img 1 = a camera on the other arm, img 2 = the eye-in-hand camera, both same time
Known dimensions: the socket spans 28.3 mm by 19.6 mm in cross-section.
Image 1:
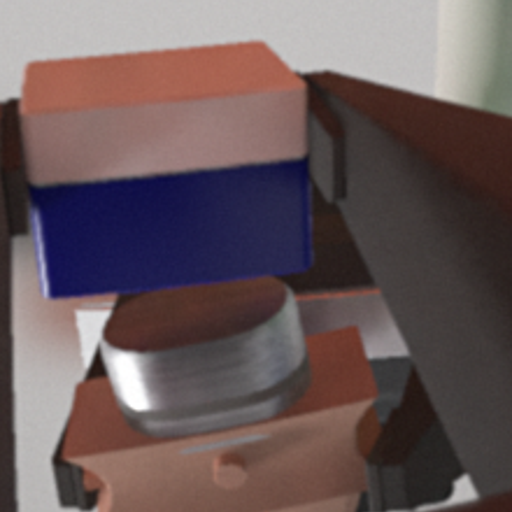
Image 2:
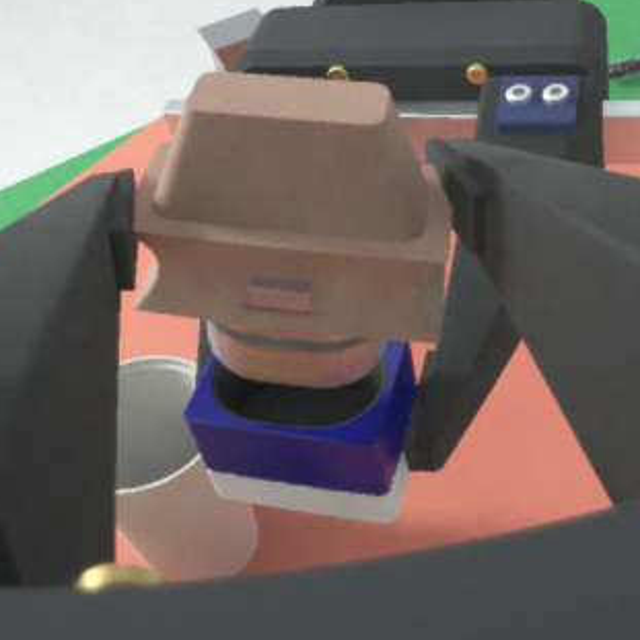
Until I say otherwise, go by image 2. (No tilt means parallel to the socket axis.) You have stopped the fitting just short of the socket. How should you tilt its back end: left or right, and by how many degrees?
Left, 9°
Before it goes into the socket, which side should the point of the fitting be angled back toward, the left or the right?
It should be angled back toward the right.
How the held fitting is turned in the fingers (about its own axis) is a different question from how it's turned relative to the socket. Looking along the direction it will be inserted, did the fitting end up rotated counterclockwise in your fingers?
No
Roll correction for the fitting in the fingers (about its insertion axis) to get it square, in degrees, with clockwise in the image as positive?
-18°
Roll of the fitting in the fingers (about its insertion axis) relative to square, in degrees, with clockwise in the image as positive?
18°
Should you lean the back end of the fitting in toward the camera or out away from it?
away
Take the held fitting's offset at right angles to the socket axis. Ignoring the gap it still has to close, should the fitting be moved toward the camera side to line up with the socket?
No
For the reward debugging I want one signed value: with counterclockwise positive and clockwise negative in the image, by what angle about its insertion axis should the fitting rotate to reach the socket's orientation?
-8°
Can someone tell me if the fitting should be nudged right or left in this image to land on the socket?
It should be nudged left.
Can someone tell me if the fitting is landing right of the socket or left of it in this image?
It's landing right of it.
